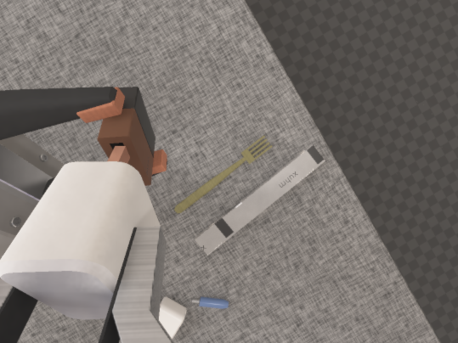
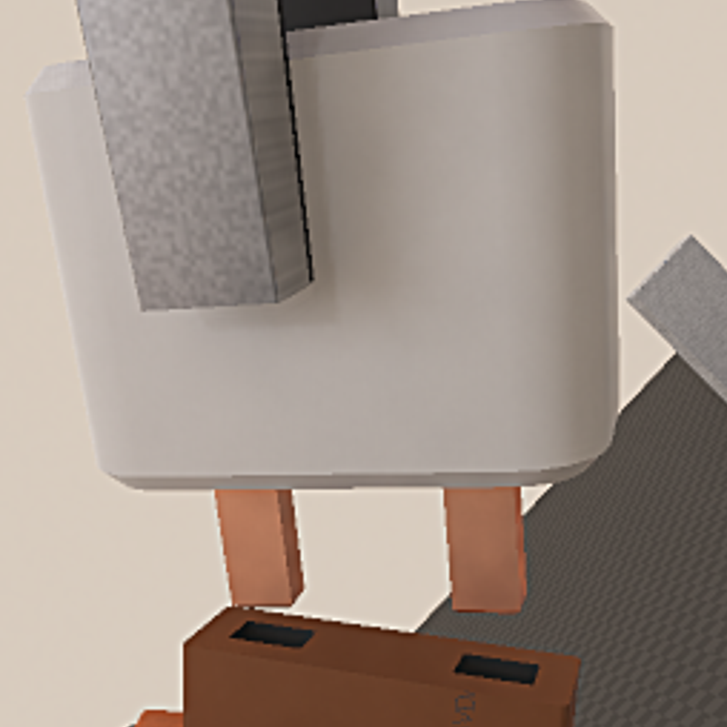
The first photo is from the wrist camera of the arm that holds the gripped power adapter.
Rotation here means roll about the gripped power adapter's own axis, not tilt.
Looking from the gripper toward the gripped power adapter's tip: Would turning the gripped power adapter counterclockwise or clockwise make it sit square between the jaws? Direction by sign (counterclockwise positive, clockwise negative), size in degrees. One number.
0
